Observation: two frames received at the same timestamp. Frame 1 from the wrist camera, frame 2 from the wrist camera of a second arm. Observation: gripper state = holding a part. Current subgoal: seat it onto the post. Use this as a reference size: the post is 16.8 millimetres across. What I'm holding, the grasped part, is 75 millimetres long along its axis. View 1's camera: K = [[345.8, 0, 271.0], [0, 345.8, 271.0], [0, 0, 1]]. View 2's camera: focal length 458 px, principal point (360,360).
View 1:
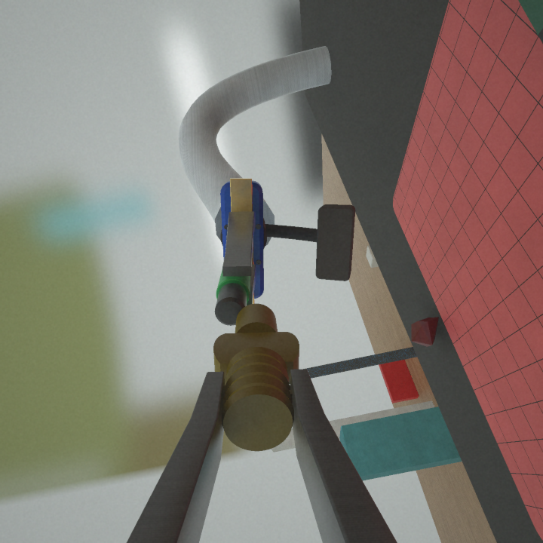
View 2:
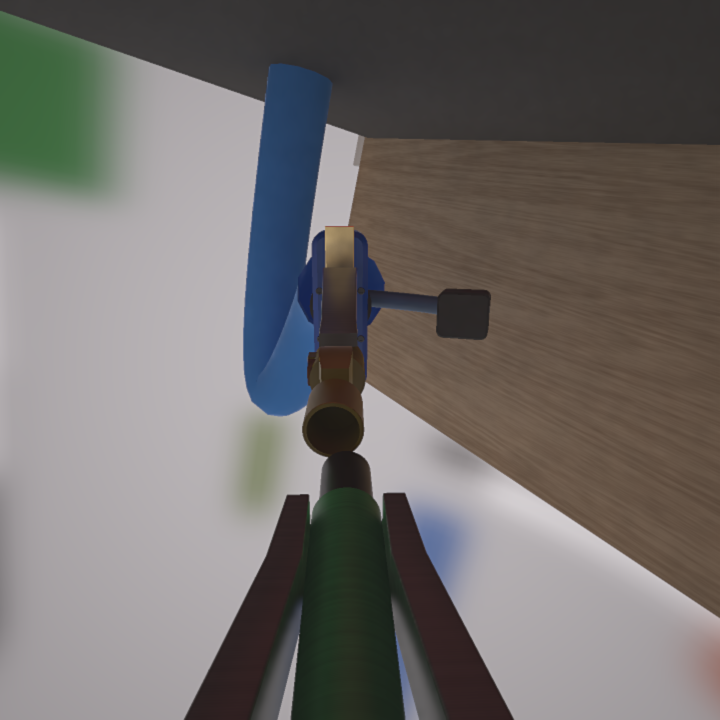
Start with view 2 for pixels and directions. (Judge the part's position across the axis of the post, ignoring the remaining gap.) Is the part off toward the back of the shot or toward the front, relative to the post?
Toward the front
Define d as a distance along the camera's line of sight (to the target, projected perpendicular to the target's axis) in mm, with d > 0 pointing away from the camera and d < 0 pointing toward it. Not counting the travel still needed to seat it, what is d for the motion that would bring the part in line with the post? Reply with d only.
13.6
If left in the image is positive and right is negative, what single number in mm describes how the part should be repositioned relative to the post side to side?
-4.6 mm
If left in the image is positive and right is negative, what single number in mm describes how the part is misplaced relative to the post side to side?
+4.6 mm
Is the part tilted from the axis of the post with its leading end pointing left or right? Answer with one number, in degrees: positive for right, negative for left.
-1
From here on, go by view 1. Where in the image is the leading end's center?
(256,321)
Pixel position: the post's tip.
(230,312)
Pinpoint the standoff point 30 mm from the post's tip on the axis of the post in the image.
(226,342)
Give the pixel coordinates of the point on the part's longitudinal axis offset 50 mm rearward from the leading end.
(257,378)
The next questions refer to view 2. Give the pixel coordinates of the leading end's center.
(333,431)
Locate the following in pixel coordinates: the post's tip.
(346,470)
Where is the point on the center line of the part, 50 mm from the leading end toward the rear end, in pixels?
(337,378)
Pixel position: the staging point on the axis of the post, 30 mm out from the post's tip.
(345,429)
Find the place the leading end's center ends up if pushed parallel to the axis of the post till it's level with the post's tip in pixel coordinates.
(333,434)
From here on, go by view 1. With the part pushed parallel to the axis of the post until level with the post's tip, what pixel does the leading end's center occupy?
(256,319)
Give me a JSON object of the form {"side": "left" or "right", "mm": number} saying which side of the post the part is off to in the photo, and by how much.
{"side": "right", "mm": 14.0}
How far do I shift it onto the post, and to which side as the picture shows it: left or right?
14.0 mm to the left
